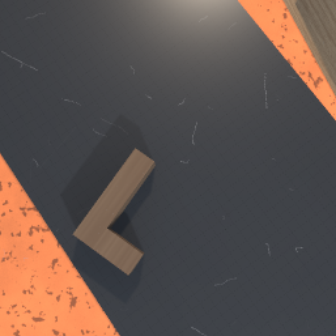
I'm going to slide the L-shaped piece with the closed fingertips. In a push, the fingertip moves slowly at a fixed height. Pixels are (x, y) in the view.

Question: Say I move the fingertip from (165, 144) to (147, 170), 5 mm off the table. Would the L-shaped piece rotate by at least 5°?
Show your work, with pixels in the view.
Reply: In the view, it goes mostly down.
The center of mass is at (116, 213).
The push's line passes through the center of mass.
Pushing down, through the center of mass, slides it with almost no turn.
Answer: No.
